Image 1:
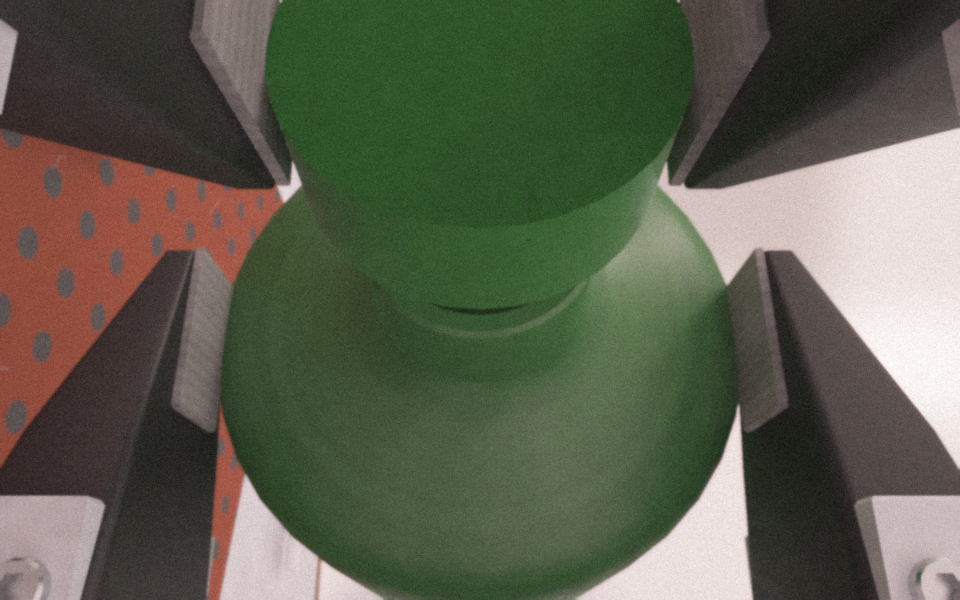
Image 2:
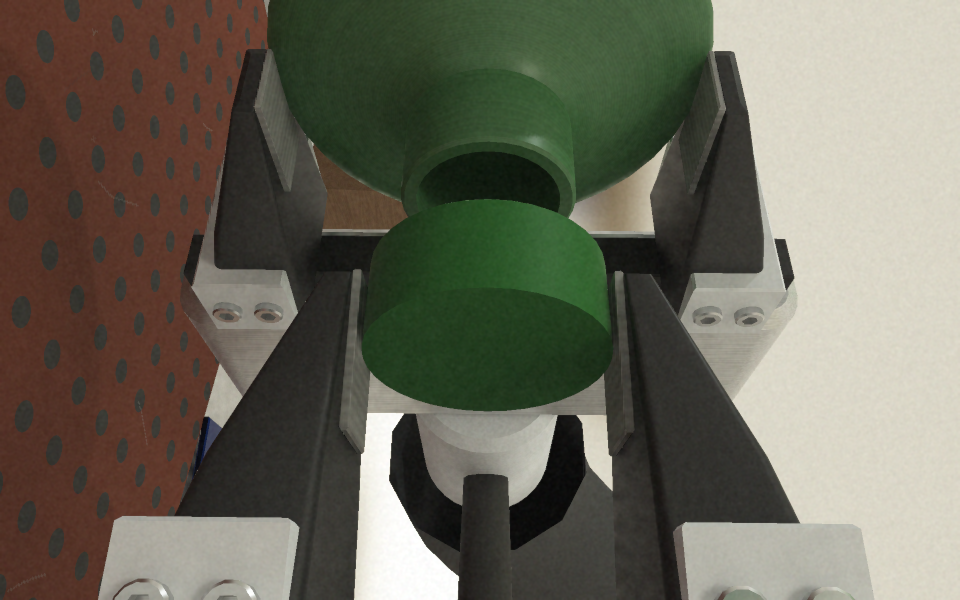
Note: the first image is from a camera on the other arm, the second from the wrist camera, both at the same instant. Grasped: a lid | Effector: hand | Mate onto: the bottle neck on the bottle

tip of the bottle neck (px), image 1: [479, 224]
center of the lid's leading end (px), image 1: [479, 150]
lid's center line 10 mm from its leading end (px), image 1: [479, 74]
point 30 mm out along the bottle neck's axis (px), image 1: [479, 8]
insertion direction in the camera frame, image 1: [0.00, 0.43, 0.90]
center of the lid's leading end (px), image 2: [487, 274]
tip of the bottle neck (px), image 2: [488, 202]
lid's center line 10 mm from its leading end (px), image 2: [487, 336]
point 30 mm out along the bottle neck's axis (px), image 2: [486, 381]
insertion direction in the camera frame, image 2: [0.01, -0.84, 0.55]
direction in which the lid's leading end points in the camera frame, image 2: [0.01, -0.84, 0.55]
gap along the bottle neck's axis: 13.2 mm
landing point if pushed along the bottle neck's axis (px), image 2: [488, 202]
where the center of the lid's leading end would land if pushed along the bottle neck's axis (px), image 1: [479, 224]
